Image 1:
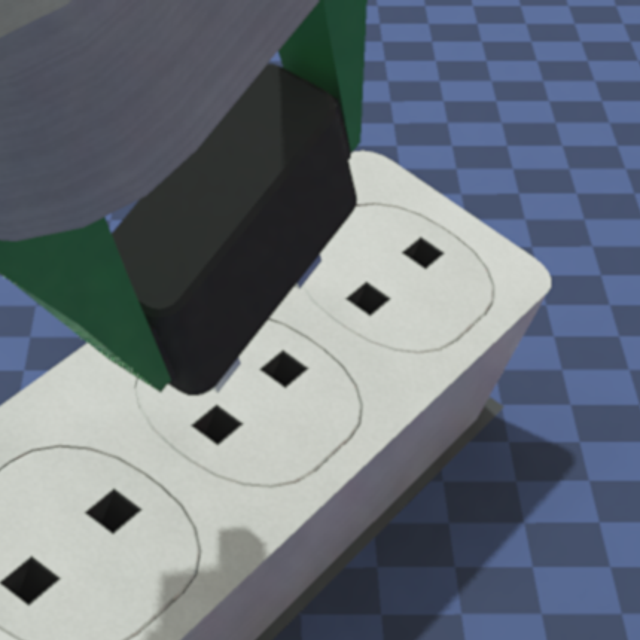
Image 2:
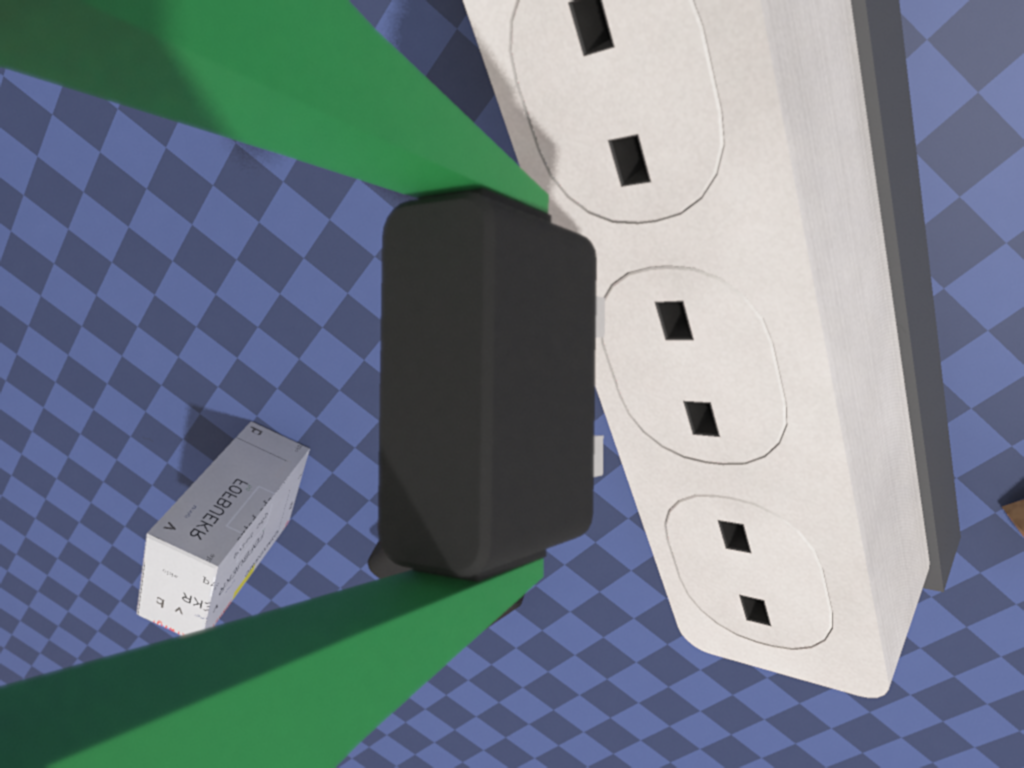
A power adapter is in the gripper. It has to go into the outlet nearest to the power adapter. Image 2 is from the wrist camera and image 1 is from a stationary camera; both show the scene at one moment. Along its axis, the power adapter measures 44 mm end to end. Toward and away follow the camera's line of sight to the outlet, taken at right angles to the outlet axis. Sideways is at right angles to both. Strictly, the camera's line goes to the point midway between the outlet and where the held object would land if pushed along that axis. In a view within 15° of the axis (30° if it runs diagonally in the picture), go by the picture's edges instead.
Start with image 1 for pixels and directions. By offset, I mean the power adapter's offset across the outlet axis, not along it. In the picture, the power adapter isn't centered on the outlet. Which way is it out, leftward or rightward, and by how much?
Leftward, 4 mm

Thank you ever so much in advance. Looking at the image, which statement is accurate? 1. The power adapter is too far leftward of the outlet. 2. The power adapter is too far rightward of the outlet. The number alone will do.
1

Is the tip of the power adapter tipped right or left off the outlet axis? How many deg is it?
19 degrees right

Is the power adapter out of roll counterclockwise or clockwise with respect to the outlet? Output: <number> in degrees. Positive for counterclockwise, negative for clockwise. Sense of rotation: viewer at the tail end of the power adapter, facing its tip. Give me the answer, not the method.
-1

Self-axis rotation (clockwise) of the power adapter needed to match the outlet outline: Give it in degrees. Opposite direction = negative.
-1

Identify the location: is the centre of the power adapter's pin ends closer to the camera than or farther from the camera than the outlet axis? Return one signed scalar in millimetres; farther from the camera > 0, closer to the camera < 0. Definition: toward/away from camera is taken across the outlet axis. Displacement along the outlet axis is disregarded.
-14

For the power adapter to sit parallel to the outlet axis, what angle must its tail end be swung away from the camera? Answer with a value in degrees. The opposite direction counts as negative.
30

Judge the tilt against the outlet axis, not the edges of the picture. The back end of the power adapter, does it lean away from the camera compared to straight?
No

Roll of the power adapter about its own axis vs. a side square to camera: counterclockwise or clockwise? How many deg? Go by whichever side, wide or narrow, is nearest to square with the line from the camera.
36 degrees counterclockwise
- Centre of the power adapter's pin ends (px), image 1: (261, 321)
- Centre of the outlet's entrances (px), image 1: (251, 396)
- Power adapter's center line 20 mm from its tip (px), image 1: (240, 262)
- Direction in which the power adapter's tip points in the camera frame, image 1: [0.15, 0.43, 0.89]
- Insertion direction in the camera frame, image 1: [-0.32, 0.70, 0.64]
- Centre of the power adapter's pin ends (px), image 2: (593, 386)
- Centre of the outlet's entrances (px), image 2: (688, 371)
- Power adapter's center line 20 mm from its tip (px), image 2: (532, 385)
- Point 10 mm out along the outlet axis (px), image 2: (665, 400)
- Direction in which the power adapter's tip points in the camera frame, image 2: [0.52, 0.01, 0.85]
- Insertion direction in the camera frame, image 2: [0.56, -0.54, 0.62]
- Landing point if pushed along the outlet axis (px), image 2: (666, 306)
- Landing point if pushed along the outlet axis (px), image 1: (210, 434)
